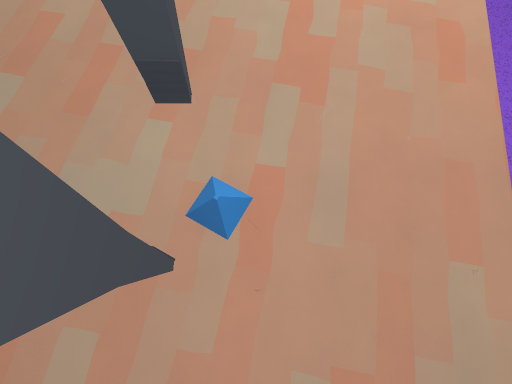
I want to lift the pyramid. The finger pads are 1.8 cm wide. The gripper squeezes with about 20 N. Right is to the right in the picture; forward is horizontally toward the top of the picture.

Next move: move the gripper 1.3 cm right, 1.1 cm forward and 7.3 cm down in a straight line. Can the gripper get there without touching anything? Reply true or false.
false
